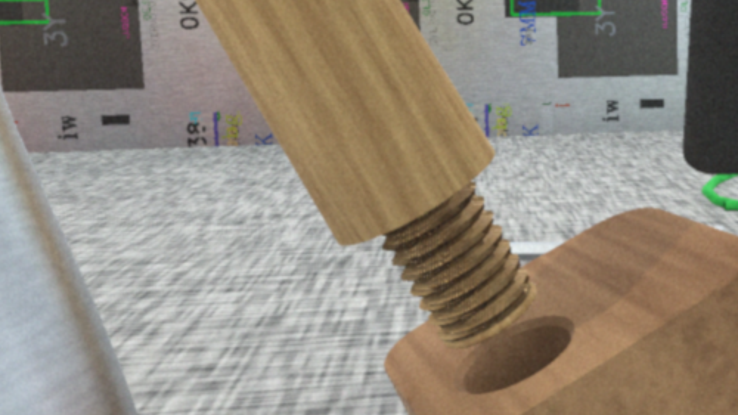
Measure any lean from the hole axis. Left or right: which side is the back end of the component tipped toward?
Left
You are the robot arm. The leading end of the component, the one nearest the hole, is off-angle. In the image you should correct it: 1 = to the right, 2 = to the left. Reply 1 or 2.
2
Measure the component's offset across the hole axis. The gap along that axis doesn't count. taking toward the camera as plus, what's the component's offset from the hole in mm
-3.4 mm
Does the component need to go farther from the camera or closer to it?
Closer to the camera, by 3.4 mm.
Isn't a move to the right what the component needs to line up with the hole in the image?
Yes
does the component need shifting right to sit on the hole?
yes
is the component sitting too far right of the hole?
no
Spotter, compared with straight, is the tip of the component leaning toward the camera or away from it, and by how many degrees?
Toward the camera, 2°
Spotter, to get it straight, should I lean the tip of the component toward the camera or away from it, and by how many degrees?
Away from the camera, 2°
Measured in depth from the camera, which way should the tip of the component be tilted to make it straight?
Away from the camera
